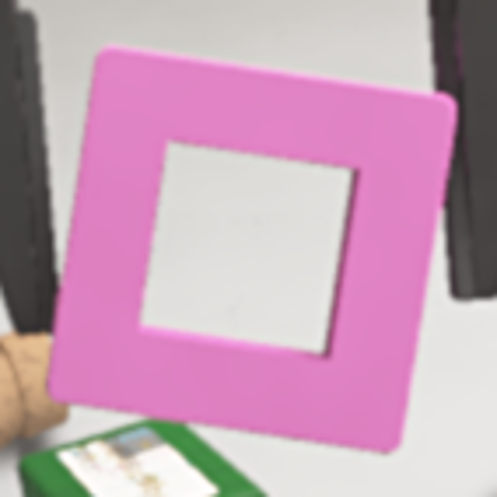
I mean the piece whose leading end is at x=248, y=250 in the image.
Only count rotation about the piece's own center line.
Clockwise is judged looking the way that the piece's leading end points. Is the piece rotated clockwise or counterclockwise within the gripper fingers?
counterclockwise
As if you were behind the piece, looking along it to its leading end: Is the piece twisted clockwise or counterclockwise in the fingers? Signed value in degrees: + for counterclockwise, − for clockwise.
13.3
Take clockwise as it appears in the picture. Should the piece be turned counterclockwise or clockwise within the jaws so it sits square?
counterclockwise
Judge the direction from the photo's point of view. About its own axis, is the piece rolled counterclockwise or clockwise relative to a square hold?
clockwise
